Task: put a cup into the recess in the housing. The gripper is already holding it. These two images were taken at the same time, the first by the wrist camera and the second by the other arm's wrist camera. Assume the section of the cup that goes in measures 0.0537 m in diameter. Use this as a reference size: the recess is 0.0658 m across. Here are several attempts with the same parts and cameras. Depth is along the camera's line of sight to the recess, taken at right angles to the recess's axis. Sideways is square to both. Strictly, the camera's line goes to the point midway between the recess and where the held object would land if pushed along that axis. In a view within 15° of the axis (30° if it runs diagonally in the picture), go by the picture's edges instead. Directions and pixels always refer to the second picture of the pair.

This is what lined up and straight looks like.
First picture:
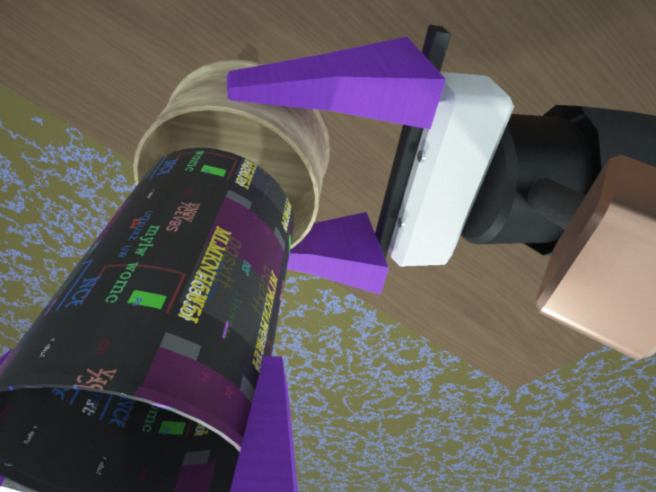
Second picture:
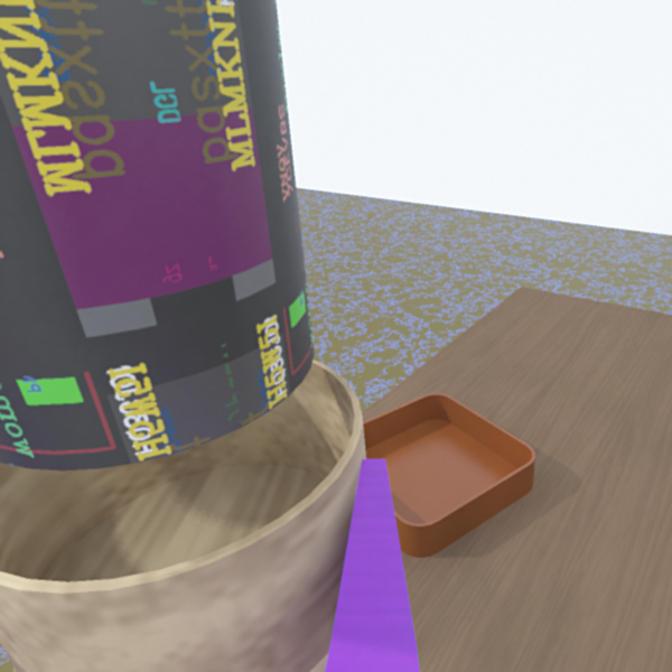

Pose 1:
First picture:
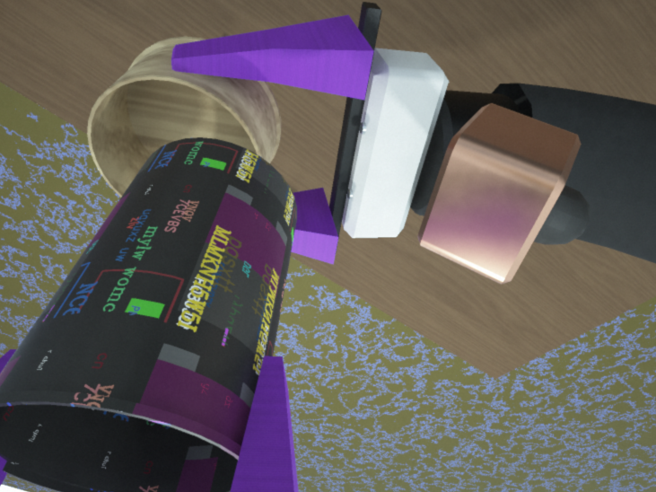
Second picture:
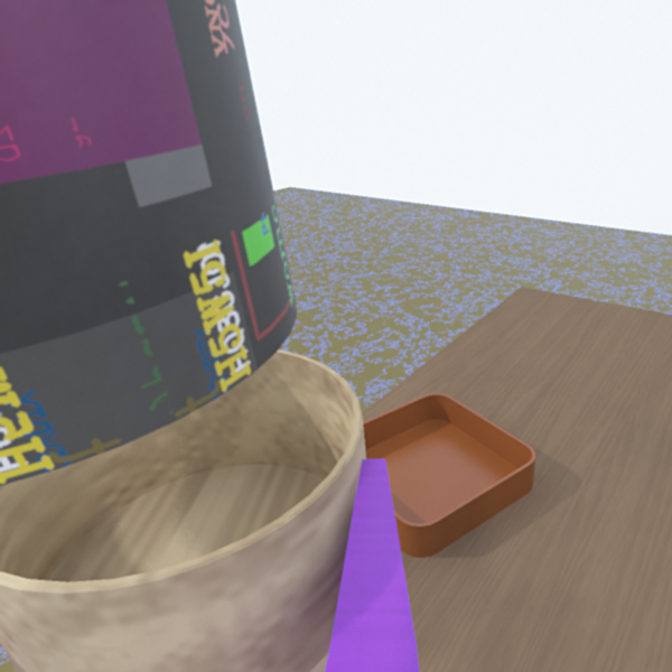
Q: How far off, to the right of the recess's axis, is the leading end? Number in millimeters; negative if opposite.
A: -9.3

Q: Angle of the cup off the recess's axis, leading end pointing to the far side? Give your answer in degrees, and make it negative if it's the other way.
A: -3
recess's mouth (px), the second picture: (174, 433)

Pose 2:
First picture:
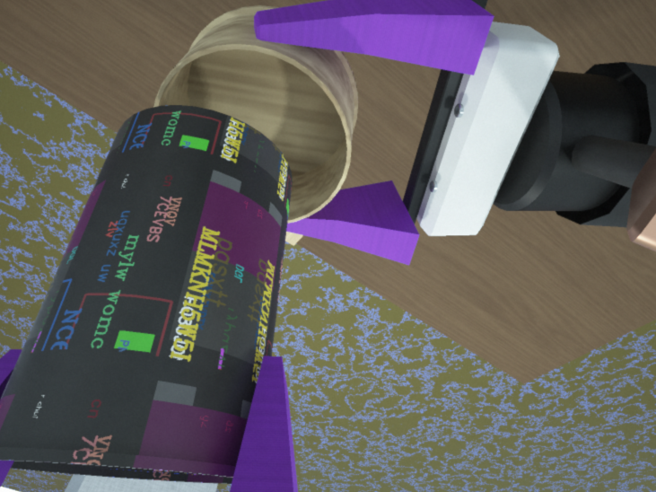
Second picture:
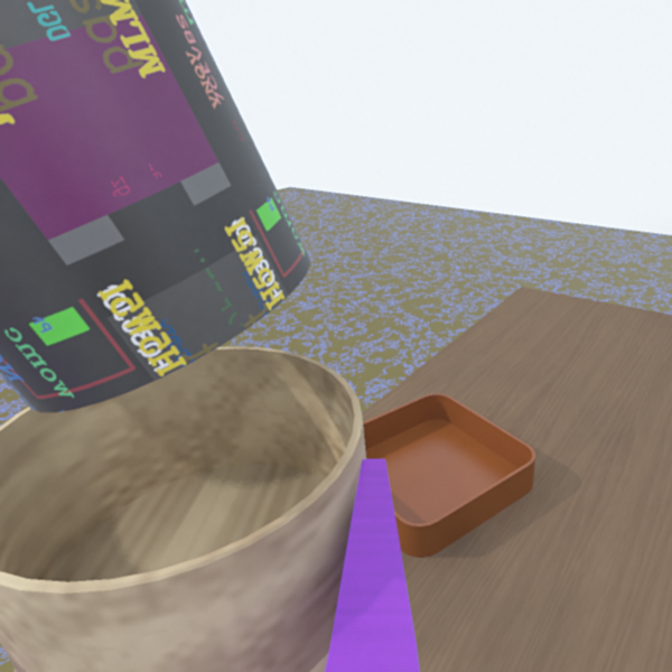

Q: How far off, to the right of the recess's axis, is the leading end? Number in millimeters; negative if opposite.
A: 5.4
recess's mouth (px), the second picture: (174, 433)

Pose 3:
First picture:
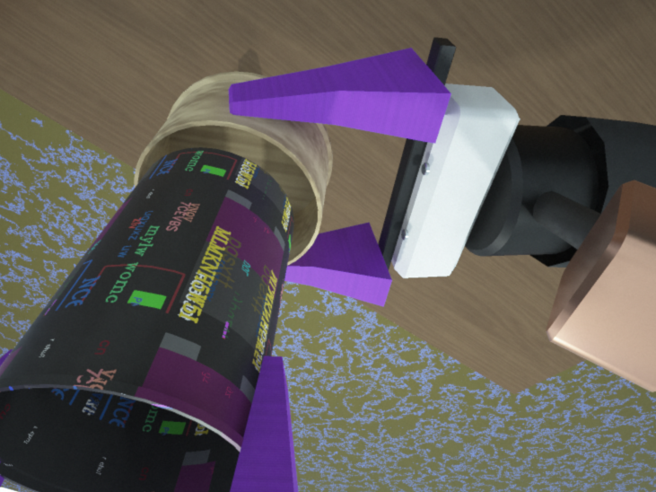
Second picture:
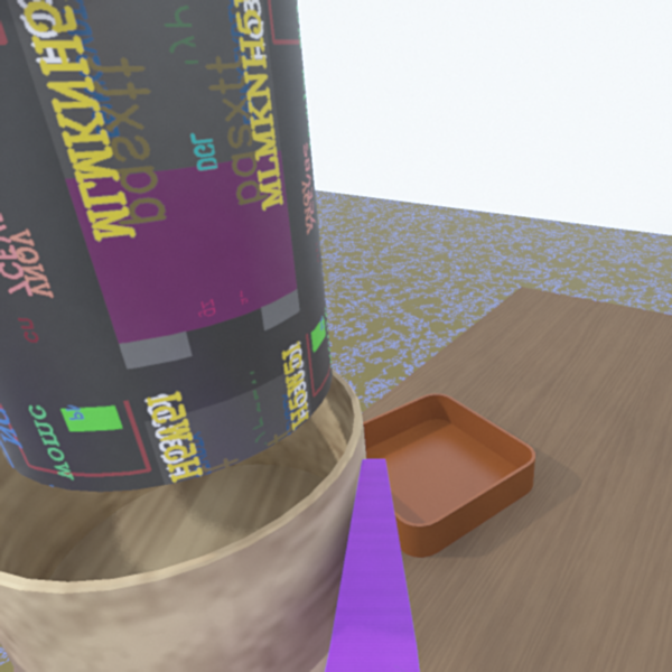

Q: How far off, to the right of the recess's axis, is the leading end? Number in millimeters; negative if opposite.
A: 3.0

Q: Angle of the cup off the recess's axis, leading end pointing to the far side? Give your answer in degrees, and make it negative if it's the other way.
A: 0
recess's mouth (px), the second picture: (174, 433)
